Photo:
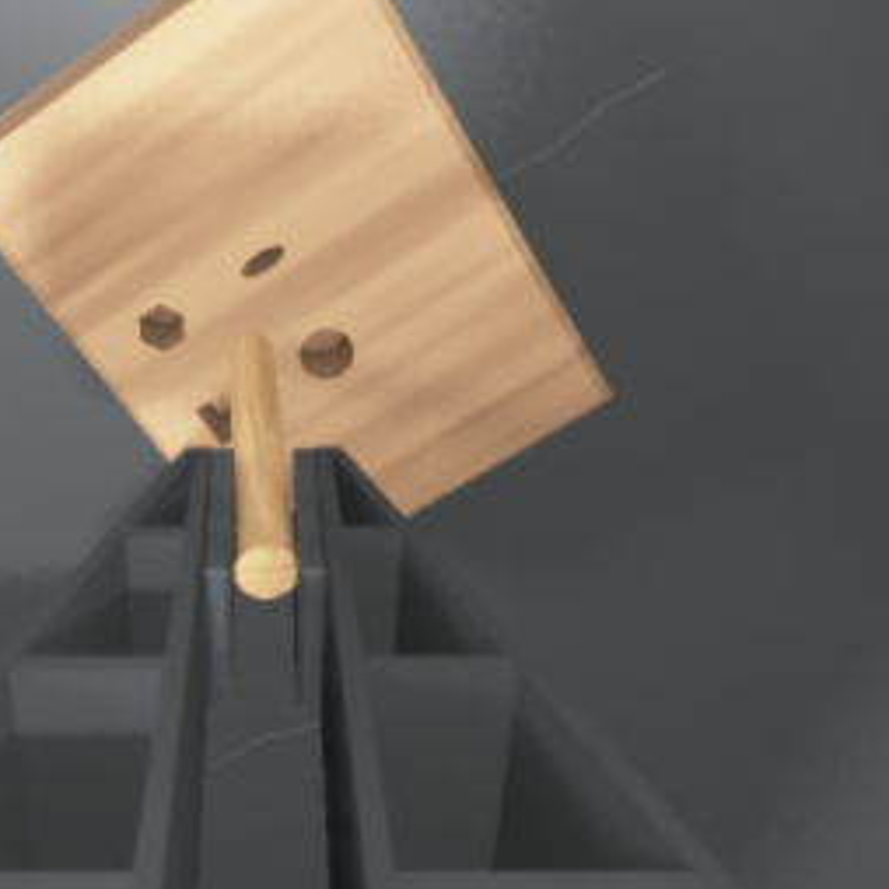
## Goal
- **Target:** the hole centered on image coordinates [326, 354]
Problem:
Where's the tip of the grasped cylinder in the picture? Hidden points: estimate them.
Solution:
(251, 352)

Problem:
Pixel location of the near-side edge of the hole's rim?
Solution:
(322, 328)

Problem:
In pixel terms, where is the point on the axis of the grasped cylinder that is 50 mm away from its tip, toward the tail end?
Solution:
(265, 547)

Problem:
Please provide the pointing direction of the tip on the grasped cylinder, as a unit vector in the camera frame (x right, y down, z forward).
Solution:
[-0.04, -0.48, 0.88]

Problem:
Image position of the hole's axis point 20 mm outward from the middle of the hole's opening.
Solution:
(343, 414)

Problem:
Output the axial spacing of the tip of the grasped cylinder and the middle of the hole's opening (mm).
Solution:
3.5 mm

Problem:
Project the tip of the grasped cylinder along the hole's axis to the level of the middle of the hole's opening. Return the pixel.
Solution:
(250, 343)

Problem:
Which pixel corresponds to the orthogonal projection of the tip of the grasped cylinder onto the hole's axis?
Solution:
(329, 363)

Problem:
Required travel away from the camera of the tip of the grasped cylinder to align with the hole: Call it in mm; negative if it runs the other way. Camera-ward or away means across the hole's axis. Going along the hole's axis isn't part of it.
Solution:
4.0

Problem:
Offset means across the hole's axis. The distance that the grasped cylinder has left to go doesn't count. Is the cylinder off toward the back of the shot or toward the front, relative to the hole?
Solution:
Toward the front

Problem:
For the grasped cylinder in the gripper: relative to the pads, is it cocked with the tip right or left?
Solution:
Left
